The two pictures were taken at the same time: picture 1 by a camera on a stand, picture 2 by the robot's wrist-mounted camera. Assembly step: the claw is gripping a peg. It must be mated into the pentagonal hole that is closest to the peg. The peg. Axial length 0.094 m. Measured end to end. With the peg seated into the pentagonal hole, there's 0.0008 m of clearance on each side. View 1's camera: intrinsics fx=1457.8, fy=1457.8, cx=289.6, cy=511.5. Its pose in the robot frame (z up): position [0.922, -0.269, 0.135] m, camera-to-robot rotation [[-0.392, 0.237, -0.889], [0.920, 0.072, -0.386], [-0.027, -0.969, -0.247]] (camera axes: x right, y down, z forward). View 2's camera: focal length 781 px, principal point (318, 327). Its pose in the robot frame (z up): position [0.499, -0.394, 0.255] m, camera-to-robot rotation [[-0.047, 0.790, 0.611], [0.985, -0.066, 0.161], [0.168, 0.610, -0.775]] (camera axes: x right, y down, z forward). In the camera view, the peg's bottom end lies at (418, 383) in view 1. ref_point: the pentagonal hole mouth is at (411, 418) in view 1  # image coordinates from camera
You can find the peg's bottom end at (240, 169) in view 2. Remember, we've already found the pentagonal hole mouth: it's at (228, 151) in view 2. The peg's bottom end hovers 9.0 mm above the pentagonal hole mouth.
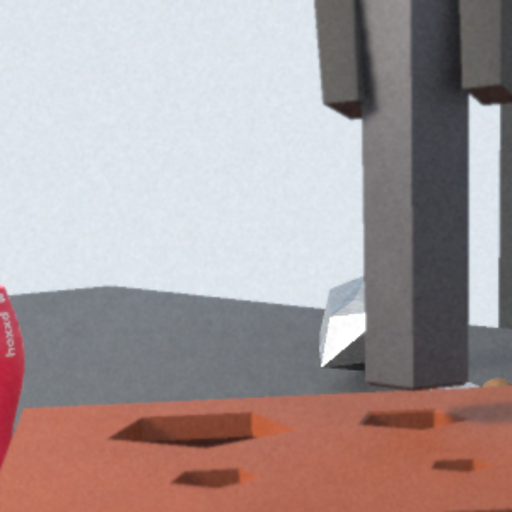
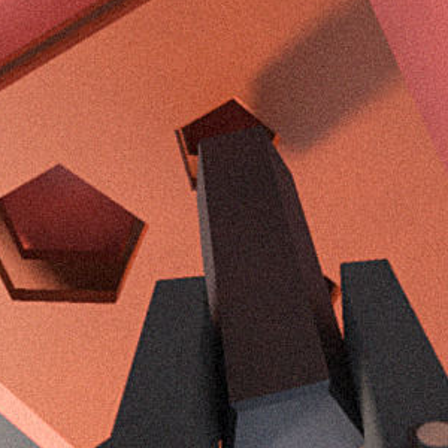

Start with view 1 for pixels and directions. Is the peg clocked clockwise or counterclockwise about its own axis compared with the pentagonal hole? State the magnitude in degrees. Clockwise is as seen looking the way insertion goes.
clockwise, 17 degrees
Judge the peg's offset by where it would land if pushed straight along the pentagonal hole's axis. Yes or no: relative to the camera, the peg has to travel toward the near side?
No
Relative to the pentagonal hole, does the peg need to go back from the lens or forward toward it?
Back from the lens, 1.4 mm.
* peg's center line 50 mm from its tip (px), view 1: (417, 171)
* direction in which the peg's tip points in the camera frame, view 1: [0.03, 0.97, 0.25]
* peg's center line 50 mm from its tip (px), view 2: (262, 282)
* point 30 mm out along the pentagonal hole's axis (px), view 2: (239, 208)
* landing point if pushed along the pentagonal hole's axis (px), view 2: (237, 153)
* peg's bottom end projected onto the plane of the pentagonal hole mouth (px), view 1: (418, 419)
